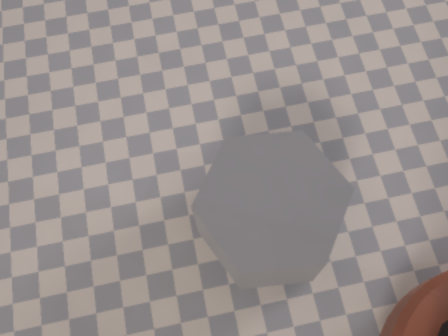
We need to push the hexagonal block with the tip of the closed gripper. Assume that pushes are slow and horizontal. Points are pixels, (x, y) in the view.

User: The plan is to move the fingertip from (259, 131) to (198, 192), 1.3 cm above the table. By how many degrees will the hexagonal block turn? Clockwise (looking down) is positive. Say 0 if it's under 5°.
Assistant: -31
